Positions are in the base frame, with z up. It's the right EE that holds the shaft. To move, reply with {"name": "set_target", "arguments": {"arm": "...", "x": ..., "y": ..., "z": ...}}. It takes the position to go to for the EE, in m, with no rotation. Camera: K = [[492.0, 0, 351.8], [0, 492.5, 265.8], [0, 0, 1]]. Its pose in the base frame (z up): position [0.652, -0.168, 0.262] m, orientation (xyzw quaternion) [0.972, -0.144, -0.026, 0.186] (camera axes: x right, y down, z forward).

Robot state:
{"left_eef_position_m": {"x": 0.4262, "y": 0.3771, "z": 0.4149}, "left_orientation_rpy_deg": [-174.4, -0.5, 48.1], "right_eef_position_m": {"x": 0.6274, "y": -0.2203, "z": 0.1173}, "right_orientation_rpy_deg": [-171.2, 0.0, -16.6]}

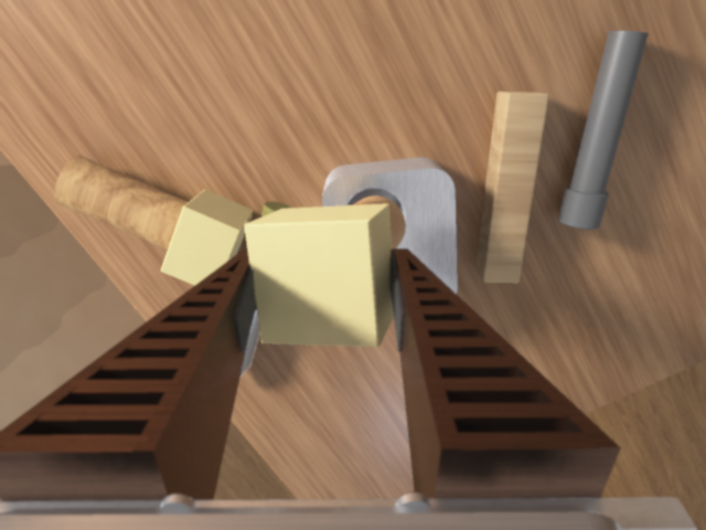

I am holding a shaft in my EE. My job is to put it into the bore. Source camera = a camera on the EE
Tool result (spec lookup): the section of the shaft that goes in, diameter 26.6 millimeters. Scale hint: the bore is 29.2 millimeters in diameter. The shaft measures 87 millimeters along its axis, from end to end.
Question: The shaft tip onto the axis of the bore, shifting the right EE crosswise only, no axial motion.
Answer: {"name": "set_target", "arguments": {"arm": "right", "x": 0.6267, "y": -0.2224, "z": 0.1173}}

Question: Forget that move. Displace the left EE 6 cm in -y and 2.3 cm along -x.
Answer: {"name": "set_target", "arguments": {"arm": "left", "x": 0.4032, "y": 0.3171, "z": 0.4149}}

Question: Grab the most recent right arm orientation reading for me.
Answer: [-171.2, 0.0, -16.6]
